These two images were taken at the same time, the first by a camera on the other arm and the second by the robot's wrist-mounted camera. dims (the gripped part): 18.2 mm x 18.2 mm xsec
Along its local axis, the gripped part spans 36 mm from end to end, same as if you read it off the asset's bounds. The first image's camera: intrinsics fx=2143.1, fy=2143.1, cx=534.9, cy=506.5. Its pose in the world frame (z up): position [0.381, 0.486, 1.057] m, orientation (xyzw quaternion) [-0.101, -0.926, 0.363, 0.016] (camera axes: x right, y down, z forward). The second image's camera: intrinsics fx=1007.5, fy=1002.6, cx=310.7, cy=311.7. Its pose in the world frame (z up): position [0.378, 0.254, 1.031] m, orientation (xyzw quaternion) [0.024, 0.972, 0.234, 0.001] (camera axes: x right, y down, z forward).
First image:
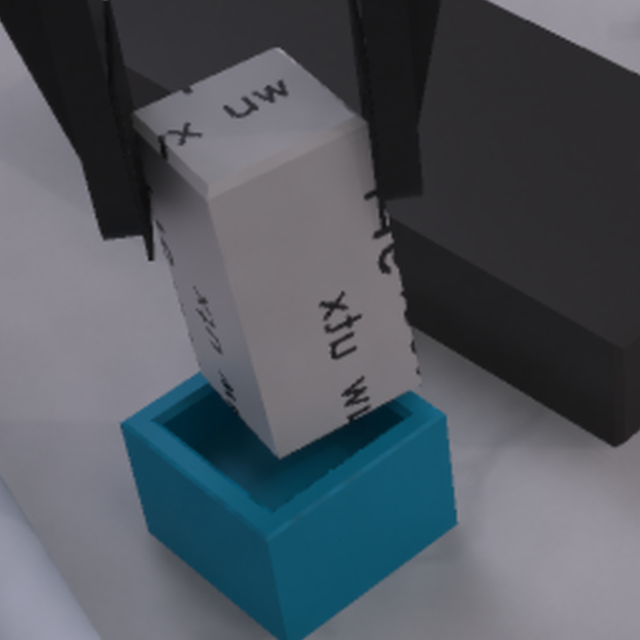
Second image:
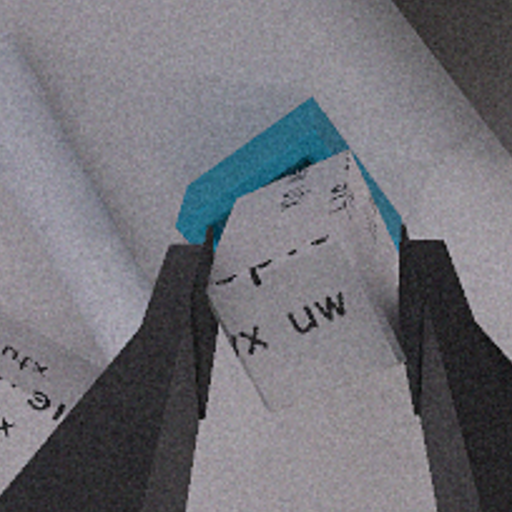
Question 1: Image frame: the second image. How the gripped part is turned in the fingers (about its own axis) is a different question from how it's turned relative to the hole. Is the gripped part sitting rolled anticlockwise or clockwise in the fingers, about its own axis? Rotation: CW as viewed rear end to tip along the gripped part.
anticlockwise
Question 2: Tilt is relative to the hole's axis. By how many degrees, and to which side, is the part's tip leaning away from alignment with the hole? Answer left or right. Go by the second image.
4 degrees, right
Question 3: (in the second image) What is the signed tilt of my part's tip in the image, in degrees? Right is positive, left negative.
4°
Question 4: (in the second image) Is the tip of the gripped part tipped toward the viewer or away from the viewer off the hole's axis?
away
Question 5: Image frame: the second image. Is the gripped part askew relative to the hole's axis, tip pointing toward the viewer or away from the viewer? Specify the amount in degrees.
3° away
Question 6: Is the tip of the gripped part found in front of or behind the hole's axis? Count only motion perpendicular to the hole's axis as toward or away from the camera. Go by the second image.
in front
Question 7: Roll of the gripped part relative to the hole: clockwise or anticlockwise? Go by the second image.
clockwise
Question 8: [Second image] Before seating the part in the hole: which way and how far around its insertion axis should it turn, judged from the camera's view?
counterclockwise 10°
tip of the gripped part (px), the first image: [311, 384]
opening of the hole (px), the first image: [281, 416]
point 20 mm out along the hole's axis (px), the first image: [256, 280]
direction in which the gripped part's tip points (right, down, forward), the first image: [0.12, 0.70, 0.70]
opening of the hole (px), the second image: [294, 244]
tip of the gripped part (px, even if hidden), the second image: [319, 226]
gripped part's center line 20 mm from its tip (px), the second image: [311, 276]
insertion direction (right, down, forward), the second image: [-0.01, -0.45, 0.89]
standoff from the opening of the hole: 1 mm
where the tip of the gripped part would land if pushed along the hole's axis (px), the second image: [319, 223]
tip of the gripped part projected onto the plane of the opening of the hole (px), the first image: [312, 390]
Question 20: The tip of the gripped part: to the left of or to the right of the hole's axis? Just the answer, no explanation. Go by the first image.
right
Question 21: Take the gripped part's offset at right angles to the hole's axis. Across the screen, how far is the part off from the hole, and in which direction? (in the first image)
4 mm to the right
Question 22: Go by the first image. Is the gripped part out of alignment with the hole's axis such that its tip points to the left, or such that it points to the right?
right
